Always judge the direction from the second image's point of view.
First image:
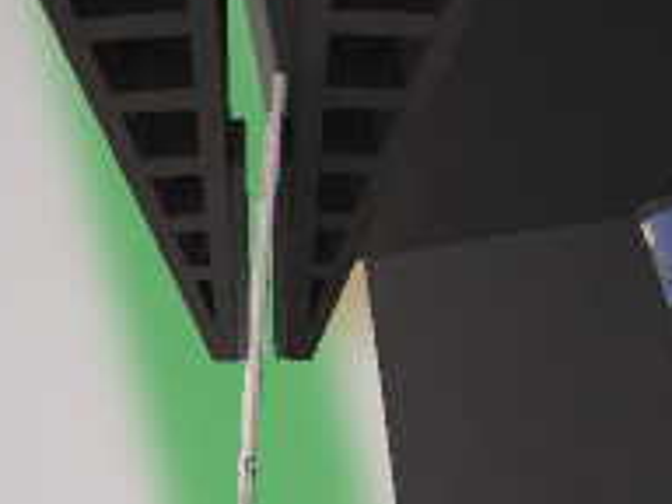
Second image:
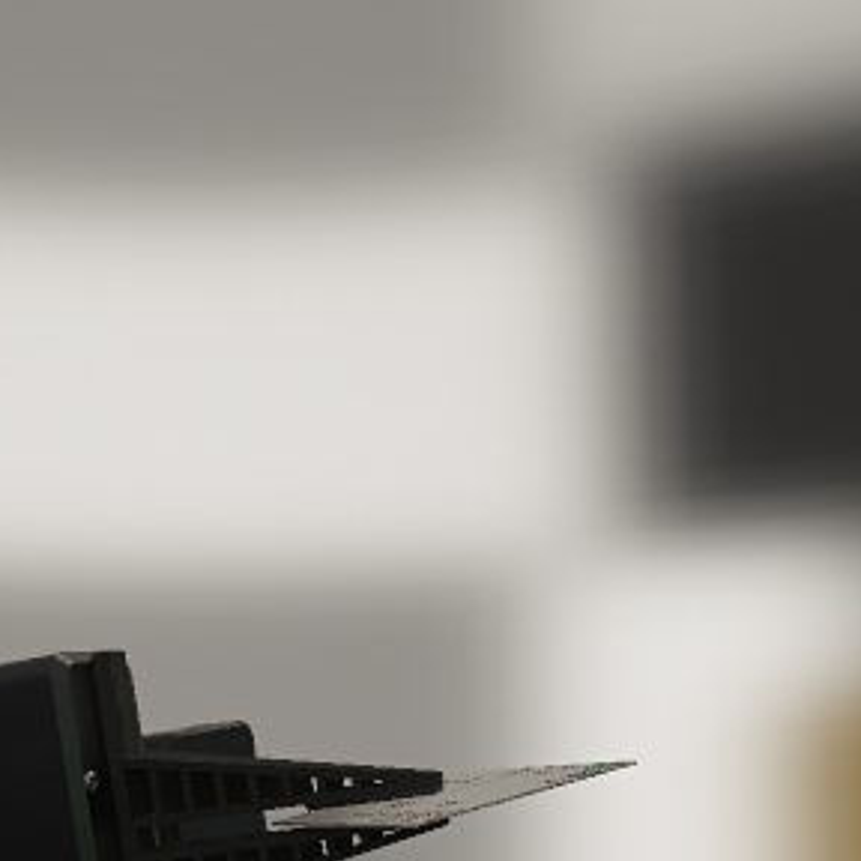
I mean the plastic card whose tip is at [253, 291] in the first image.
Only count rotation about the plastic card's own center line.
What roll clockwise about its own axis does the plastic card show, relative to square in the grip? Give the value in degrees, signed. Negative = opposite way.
-5
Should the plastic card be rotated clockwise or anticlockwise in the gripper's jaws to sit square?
Clockwise
